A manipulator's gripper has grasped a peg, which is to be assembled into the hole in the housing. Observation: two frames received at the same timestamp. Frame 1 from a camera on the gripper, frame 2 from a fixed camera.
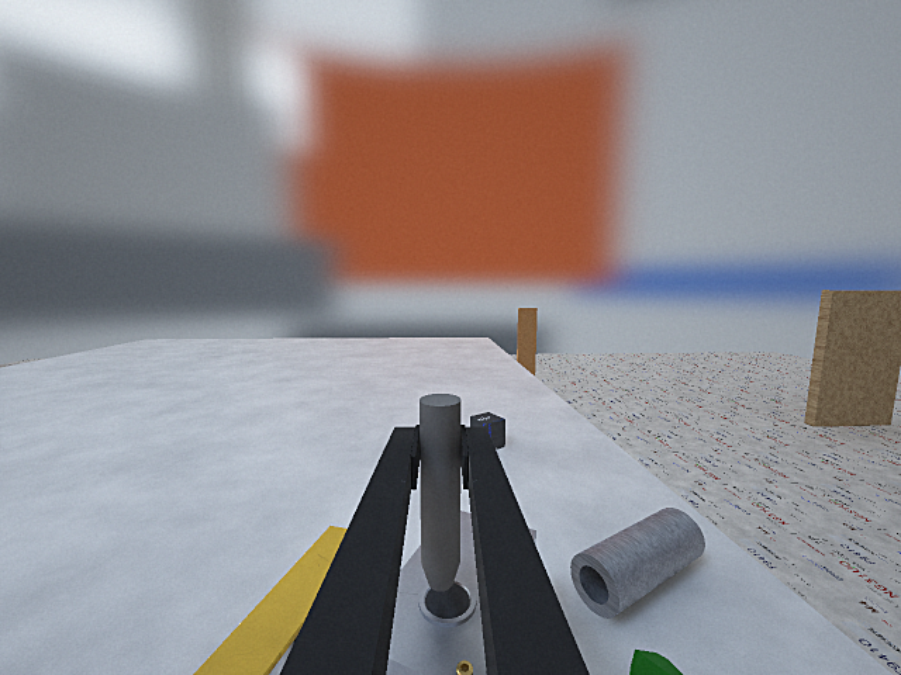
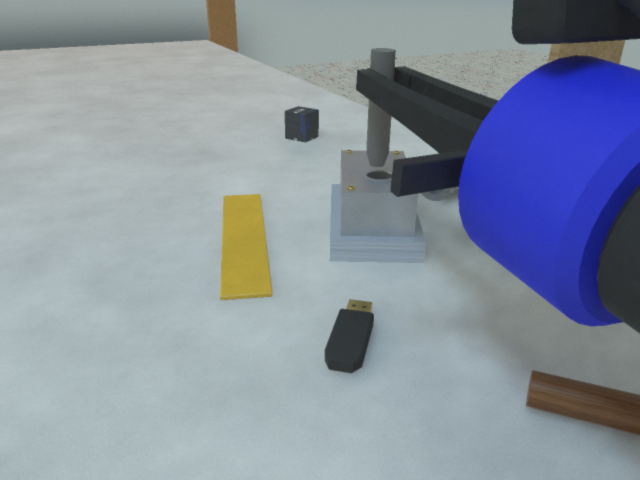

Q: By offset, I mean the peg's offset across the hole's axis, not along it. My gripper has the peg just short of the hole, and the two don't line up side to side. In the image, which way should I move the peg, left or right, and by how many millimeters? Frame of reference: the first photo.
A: Right, 2 mm
